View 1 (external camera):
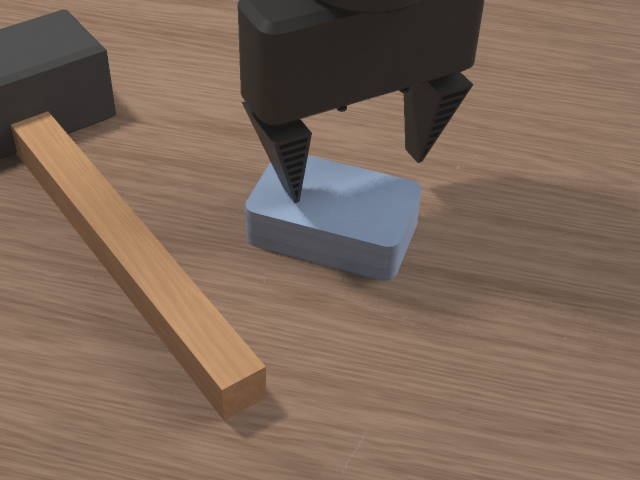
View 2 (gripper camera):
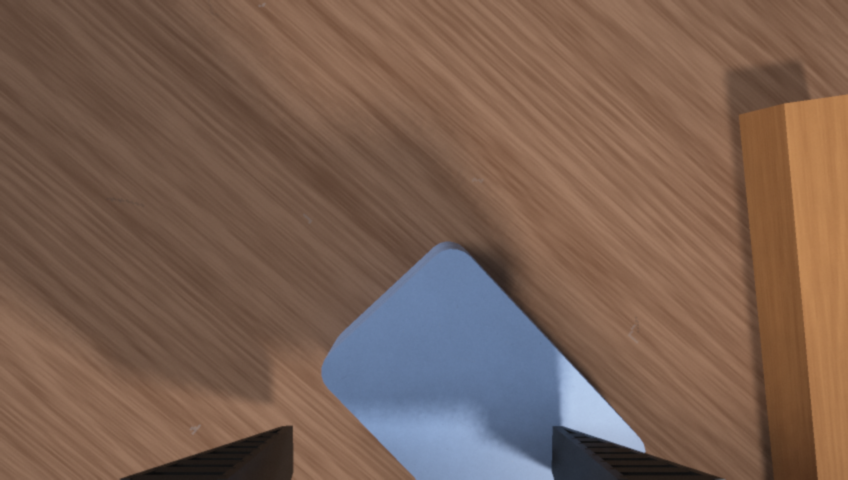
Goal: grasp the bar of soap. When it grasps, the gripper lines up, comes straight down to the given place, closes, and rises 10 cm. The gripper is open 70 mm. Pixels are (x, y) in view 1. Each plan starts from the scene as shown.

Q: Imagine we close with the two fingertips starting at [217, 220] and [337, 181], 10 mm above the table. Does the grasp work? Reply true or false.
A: false

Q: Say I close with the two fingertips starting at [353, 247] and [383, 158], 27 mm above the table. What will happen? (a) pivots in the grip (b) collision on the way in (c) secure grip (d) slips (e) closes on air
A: e

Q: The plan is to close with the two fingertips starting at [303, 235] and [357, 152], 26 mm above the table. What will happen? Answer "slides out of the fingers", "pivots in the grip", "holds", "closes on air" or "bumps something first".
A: closes on air

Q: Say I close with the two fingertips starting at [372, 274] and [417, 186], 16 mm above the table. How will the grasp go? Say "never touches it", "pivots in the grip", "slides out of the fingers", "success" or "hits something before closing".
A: success

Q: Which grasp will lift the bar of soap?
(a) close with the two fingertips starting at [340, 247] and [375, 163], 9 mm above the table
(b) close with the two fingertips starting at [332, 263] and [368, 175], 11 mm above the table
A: (b)

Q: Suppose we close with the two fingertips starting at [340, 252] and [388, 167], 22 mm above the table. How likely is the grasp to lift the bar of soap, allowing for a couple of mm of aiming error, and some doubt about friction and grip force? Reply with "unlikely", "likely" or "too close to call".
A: too close to call
